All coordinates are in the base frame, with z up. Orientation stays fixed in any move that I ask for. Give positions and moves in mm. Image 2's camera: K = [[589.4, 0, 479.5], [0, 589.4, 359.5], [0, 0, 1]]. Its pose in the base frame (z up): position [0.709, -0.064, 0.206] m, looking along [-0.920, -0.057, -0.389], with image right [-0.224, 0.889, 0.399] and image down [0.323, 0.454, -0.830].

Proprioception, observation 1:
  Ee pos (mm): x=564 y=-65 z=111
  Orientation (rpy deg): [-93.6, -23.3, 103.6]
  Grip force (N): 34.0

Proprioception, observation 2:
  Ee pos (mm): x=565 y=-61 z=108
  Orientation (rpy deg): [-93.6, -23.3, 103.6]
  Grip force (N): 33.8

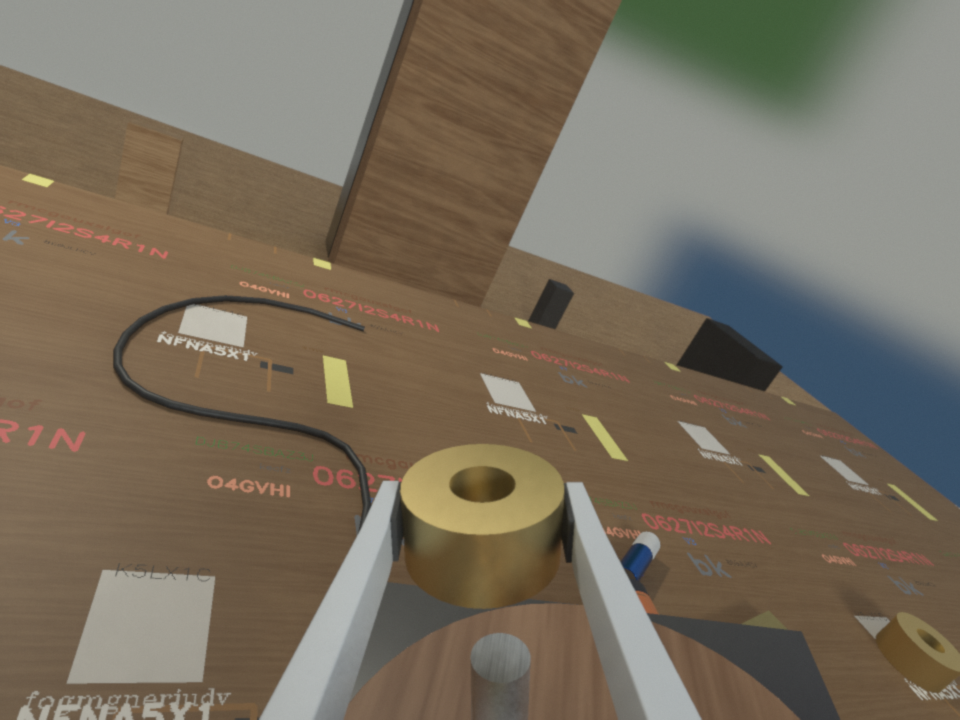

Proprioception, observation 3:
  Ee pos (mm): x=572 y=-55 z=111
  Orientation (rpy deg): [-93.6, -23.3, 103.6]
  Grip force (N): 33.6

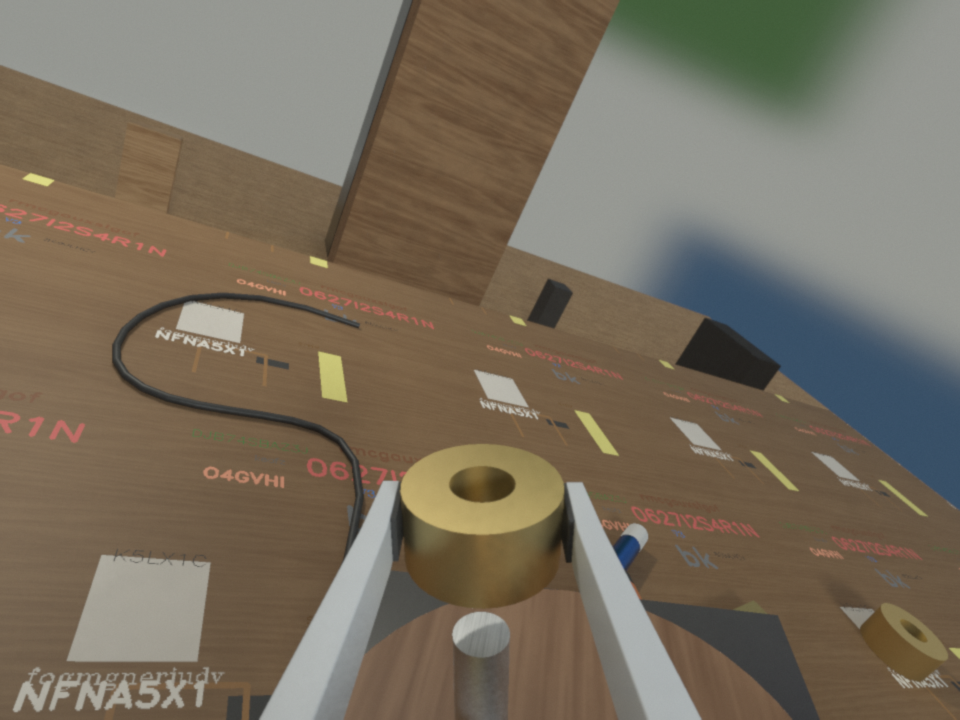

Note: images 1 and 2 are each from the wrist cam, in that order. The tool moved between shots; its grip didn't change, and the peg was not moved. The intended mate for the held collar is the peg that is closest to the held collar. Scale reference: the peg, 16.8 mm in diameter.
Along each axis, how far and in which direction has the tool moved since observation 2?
x=7 y=6 z=3
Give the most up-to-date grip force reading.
33.6 N
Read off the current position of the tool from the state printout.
x=572 y=-55 z=111
